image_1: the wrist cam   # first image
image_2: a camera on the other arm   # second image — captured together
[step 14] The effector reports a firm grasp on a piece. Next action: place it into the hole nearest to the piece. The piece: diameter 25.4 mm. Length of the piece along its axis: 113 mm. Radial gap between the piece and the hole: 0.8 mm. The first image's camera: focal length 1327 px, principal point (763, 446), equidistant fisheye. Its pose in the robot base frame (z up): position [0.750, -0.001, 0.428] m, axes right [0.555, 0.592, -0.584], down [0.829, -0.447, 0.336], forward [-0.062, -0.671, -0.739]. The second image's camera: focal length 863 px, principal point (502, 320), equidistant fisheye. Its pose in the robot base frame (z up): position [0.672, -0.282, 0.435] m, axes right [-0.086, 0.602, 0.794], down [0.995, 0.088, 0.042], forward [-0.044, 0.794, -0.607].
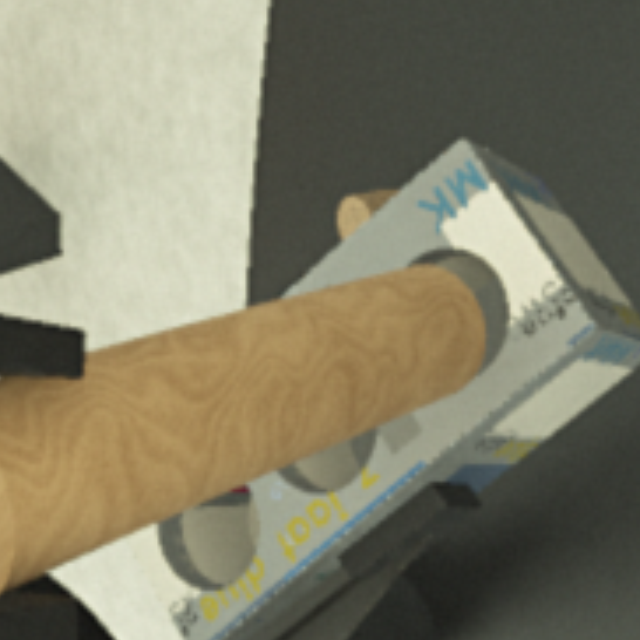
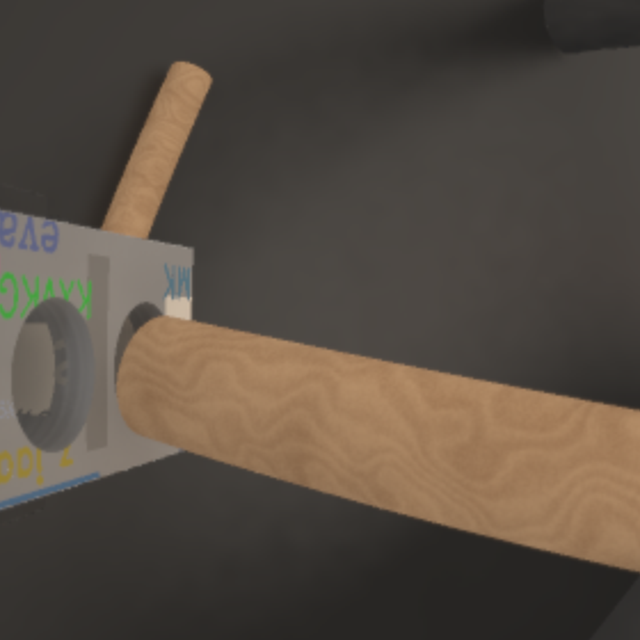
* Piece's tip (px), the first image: (427, 331)
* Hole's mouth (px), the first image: (444, 317)
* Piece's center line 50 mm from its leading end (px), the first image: (260, 388)
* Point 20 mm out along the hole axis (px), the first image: (396, 305)
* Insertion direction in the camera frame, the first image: [0.20, 0.01, 0.98]
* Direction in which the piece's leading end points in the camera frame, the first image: [0.31, -0.25, 0.92]
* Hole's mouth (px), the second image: (145, 366)
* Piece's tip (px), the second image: (159, 377)
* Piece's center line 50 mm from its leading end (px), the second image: (371, 431)
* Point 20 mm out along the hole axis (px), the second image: (231, 370)
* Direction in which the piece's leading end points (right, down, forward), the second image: [-0.93, -0.16, 0.32]
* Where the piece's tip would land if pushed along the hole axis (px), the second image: (139, 376)
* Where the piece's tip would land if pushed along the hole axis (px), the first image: (438, 334)

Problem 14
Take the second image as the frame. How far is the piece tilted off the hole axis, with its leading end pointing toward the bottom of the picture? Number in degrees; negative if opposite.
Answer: -9

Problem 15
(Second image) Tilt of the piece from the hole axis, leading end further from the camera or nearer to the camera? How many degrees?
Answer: Further, 14°

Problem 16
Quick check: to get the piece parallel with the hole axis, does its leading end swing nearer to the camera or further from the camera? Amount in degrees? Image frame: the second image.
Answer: Nearer, 14°

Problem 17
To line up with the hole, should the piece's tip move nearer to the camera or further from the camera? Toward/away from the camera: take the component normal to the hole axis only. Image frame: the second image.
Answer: Further

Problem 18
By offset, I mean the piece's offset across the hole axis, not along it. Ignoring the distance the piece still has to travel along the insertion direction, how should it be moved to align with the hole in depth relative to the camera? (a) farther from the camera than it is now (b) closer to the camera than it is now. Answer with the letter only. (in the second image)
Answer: a
